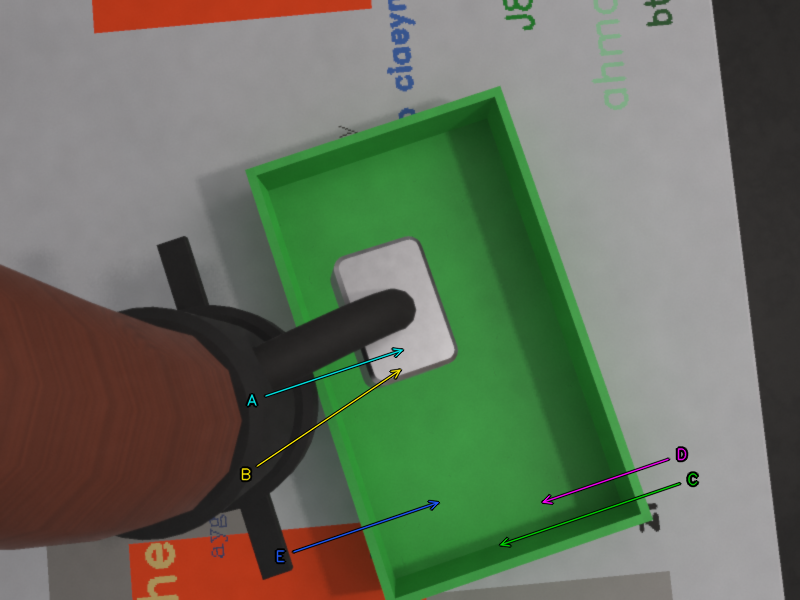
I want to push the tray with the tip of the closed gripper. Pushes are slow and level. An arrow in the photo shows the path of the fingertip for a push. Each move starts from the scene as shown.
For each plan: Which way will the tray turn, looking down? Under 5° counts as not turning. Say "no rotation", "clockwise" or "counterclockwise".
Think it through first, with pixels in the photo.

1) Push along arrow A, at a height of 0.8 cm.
Center of mass: (443, 343)
Path: (265, 396) to (401, 350)
Looking along the push, its line passes 0.3 cm left of the center of mass.
That leaves almost no lever to turn it.
Answer: no rotation

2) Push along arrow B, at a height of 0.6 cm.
Center of mass: (443, 343)
Path: (257, 466) to (399, 370)
Looking along the push, its line passes 0.1 cm left of the center of mass.
That leaves almost no lever to turn it.
Answer: no rotation
